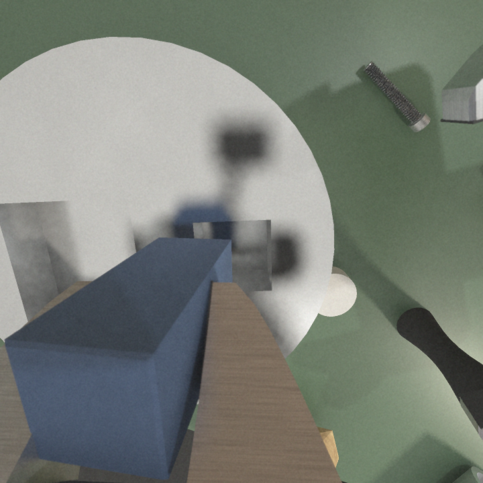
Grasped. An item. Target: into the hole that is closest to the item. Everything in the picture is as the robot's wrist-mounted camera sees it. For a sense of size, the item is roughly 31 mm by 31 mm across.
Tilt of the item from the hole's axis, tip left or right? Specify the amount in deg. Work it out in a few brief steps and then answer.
Tip at (197, 272)
50 mm back along its center line: (142, 343)
If it were straight, that would be at (170, 344)
The difference has a component of 28.7 px left
At about 3.72 px/mm, that's 28.7 / 3.72 = 7.7 mm
Its tail end leans asin(7.7 / 50) = 9° that way, so its tip points right
Final answer: Right, 9°
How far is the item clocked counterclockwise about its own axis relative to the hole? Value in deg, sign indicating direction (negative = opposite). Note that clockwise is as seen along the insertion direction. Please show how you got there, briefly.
Across its tip, its midline runs from (165, 270) to (230, 274)
Matched to the hole, that would run from (165, 271) to (230, 273)
So it's rolled about 1° clockwise
Final answer: -1
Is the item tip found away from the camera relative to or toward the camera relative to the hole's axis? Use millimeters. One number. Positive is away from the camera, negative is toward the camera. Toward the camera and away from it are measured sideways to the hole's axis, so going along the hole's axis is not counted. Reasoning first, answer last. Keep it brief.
Tip at (197, 272), hole at (233, 257)
Gap along the axis ≈ 13.3 mm
Pushed straight in, it lands at (201, 261)
Its miss has a component of 10.4 px away from the camera
Scale that way ≈ 1.98 px/mm
Offset = 10.4 / 1.98 = 5.3 mm
Final answer: 5.3
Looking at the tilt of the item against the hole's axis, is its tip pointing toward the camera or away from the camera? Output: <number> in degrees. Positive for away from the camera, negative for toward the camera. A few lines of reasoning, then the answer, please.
Tip at (197, 272)
50 mm back along its center line: (142, 343)
If it were straight, that would be at (170, 344)
The difference has a component of 5.9 px away from the camera
At about 3.1 px/mm, that's 5.9 / 3.1 = 1.9 mm
Its tail end leans asin(1.9 / 50) = 2° that way, so its tip points toward the camera
Final answer: -2
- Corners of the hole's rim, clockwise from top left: (192, 222), (270, 219), (271, 290), (199, 293)
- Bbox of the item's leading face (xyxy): [162, 238, 231, 304]
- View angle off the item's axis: 29°
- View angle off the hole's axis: 20°
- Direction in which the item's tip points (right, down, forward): [0.16, -0.29, 0.94]
